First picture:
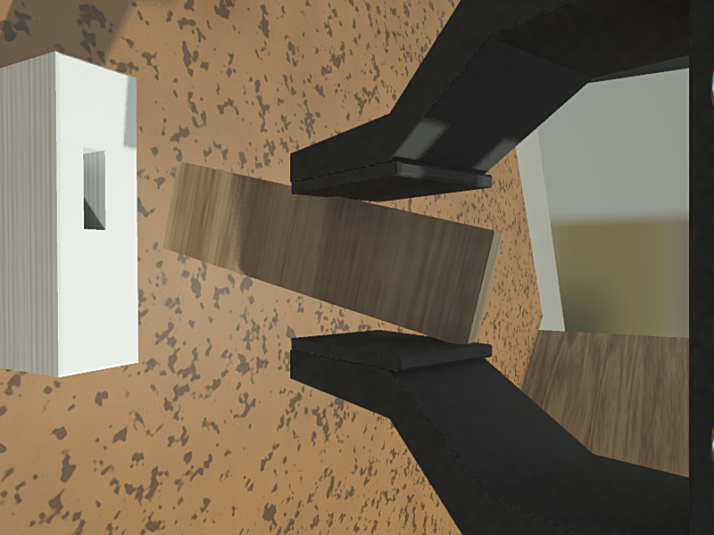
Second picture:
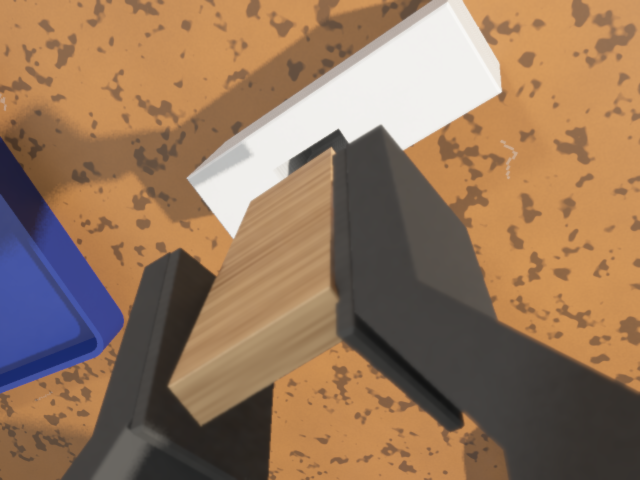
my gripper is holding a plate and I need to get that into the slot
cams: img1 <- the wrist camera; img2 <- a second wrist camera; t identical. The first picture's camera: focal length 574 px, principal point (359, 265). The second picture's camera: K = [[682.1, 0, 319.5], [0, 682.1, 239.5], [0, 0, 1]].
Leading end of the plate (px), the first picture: (179, 205)
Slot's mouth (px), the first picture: (94, 189)
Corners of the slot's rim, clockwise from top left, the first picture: (83, 146), (105, 150), (105, 230), (83, 229)
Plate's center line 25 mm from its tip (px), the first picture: (254, 226)
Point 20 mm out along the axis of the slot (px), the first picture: (144, 183)
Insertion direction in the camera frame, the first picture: [-0.87, 0.00, 0.50]
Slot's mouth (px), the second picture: (311, 159)
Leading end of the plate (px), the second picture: (298, 185)
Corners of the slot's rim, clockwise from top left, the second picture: (272, 170), (338, 128), (353, 149), (286, 189)
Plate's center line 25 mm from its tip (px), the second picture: (291, 217)
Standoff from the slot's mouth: 30.6 mm
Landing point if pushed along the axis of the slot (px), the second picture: (326, 142)
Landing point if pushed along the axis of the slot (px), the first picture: (100, 211)
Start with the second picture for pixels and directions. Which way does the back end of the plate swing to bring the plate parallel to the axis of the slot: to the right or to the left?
Left
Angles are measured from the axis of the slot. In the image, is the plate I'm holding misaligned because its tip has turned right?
No
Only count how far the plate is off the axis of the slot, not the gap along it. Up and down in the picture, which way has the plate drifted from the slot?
Up
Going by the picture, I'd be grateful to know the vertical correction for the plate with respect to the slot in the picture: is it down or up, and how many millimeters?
Down, 5.0 mm
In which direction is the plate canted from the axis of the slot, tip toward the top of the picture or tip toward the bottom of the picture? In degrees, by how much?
8 deg down
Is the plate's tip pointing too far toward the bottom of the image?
Yes
